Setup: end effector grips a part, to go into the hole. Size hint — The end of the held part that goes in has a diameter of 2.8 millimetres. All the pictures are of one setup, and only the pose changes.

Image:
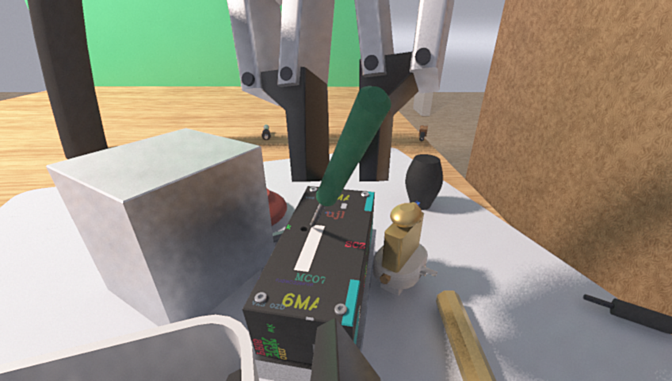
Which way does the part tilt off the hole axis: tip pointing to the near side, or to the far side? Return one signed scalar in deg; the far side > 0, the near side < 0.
33
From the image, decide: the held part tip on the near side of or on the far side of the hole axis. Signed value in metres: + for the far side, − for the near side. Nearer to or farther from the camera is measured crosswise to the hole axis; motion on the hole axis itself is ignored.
0.001
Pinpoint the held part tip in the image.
(311, 226)

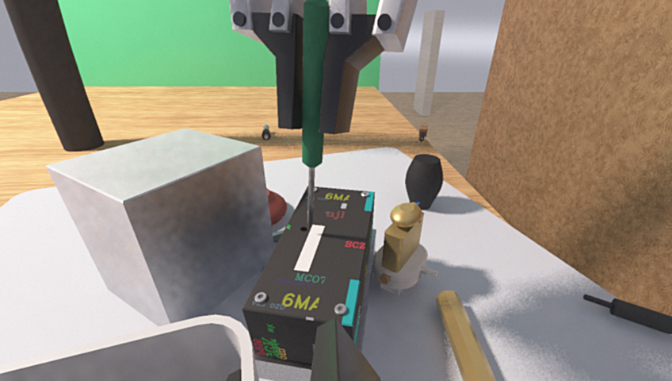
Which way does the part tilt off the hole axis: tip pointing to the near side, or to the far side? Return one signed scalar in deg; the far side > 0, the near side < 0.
2
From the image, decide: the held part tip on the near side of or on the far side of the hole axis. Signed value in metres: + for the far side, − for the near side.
-0.004
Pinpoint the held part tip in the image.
(310, 228)

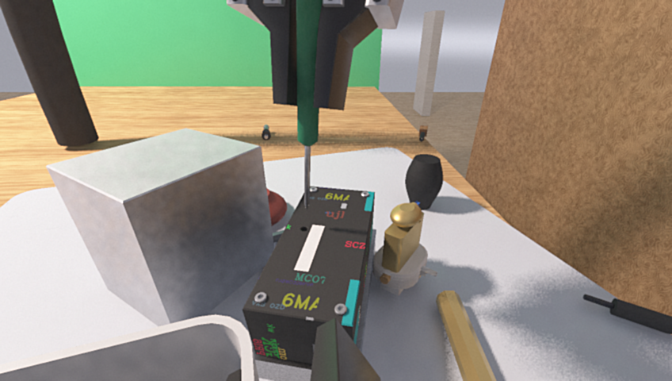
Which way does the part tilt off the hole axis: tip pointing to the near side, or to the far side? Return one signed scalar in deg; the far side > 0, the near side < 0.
2
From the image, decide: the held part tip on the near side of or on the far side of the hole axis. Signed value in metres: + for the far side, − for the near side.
0.002
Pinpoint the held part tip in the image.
(306, 209)

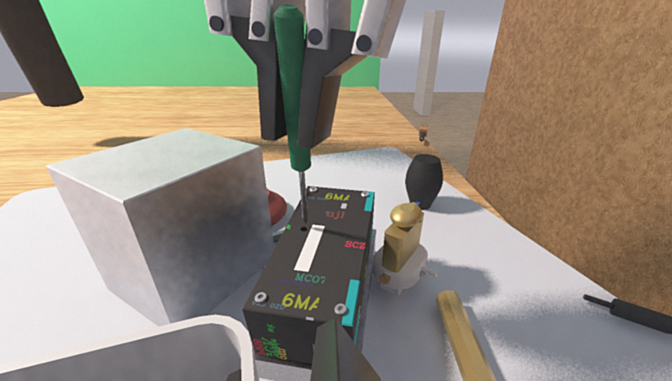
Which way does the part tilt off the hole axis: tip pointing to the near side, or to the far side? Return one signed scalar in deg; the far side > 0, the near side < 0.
10
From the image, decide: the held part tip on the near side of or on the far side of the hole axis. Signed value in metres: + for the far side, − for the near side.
0.001
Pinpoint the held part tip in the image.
(305, 223)

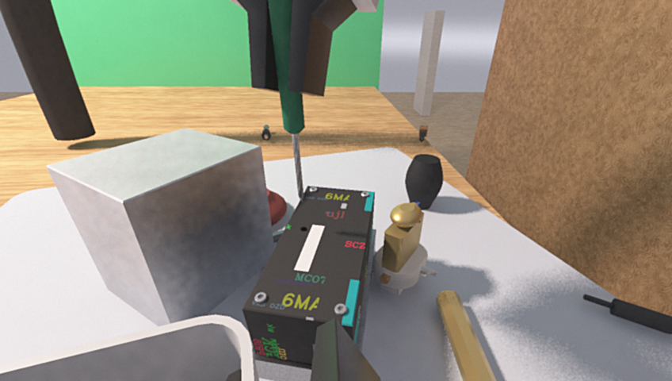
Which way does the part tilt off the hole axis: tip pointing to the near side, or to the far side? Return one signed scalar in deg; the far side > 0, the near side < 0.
0
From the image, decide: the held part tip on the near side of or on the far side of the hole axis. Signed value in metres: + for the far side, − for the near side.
0.000
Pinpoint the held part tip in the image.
(301, 202)

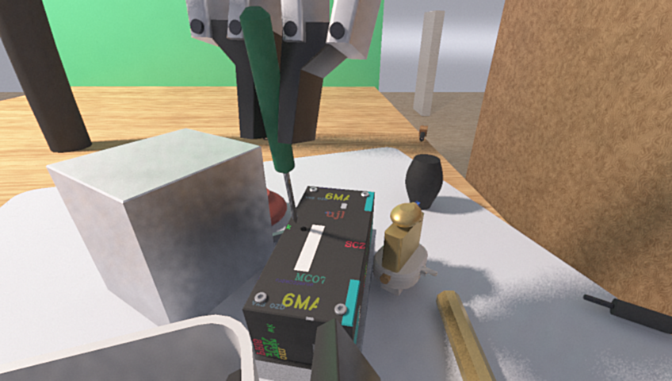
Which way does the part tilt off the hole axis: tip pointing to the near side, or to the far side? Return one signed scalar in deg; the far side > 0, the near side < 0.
12
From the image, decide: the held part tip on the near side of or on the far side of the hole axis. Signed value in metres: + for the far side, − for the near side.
0.002
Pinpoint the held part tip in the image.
(296, 223)

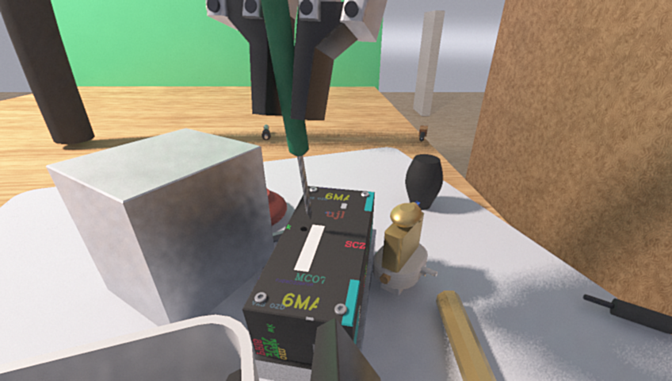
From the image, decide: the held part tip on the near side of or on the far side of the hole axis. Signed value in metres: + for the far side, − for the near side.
-0.002
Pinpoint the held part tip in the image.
(310, 219)

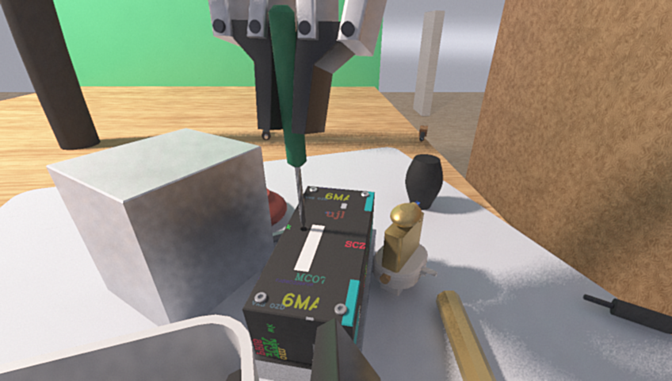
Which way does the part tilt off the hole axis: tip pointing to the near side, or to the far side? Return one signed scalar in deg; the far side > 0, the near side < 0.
0
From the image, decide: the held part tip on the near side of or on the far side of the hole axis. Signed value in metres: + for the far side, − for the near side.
0.000
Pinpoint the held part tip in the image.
(303, 227)
